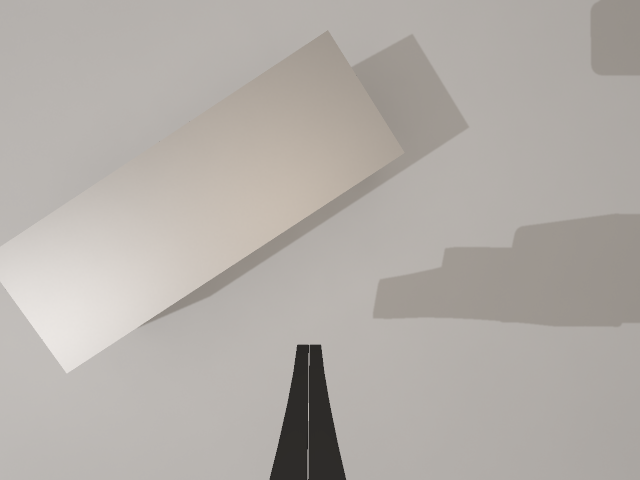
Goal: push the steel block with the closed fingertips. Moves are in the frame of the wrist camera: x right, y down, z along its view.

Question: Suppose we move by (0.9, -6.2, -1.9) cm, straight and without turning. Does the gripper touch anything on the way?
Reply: No.

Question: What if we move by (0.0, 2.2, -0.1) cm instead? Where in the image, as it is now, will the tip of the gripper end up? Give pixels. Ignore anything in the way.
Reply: (308, 433)

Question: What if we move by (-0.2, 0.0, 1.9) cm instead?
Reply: (306, 347)

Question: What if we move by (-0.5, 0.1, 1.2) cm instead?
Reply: (296, 356)
